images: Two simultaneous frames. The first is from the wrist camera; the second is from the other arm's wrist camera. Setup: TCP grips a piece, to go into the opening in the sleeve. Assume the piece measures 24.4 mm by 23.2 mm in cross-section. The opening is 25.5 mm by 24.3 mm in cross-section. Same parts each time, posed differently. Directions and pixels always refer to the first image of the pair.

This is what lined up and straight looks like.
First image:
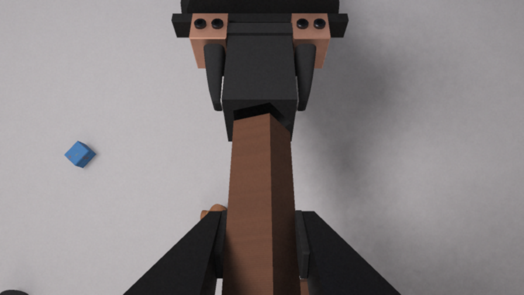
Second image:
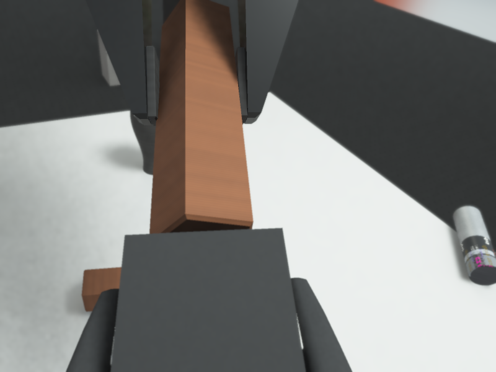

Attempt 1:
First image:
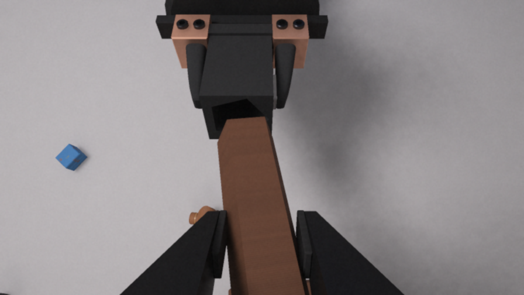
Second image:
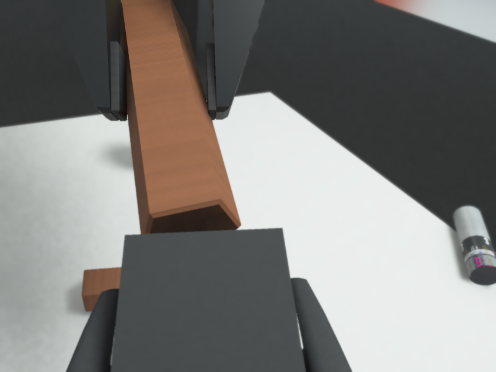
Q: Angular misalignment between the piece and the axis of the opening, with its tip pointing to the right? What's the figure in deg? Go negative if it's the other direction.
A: -9
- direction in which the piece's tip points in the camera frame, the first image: [-0.16, -0.80, 0.57]
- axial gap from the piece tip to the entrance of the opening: 7.5 mm

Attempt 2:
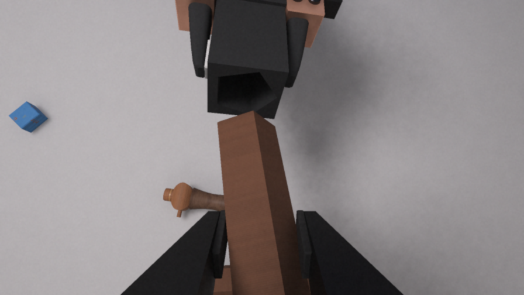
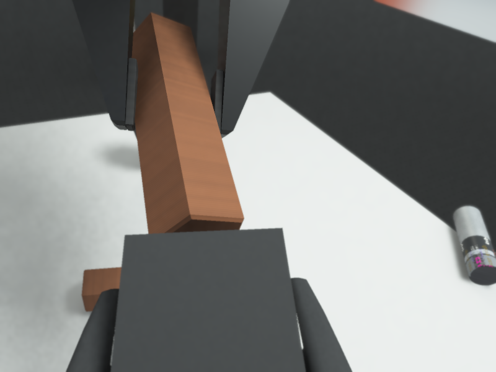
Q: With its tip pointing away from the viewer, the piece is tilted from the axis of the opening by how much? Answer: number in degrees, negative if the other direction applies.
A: -1
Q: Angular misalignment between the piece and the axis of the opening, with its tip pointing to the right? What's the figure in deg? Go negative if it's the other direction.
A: -9
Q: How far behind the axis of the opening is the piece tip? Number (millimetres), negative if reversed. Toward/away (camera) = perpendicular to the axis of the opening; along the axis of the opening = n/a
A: 9.9
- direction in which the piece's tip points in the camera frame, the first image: [-0.15, -0.85, 0.50]
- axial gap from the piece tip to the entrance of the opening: 9.9 mm

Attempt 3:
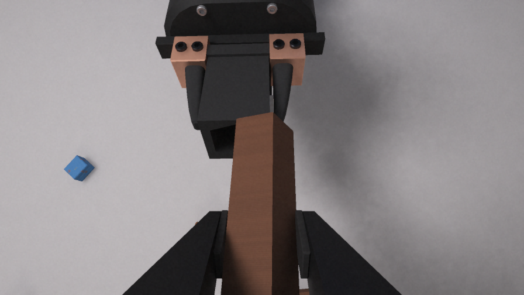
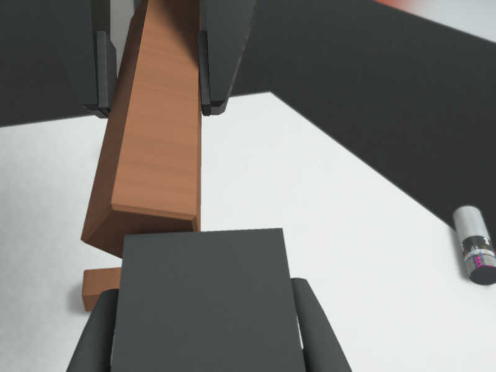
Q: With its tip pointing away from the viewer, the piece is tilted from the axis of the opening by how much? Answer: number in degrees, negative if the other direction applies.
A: -3
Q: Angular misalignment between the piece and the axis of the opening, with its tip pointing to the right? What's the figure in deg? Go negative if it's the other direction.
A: 1
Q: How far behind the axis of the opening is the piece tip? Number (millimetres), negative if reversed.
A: -10.5
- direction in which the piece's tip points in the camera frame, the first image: [0.03, -0.85, 0.53]
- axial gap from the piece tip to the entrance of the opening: 1.0 mm

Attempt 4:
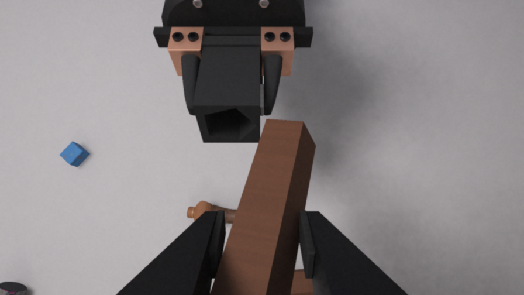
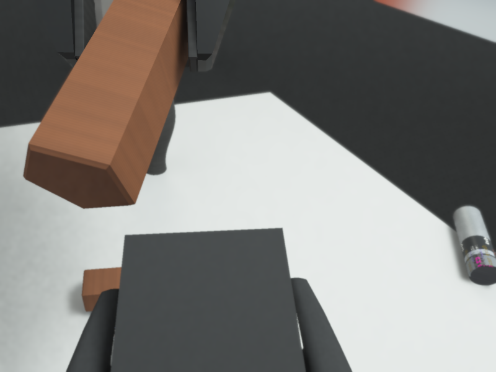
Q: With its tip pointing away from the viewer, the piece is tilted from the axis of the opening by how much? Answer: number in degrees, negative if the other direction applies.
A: 3
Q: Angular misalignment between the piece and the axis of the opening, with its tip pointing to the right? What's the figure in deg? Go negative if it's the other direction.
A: 14
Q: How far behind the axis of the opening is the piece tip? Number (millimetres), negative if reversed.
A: -11.6
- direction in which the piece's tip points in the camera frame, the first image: [0.24, -0.78, 0.58]
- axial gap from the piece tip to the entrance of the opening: 14.0 mm
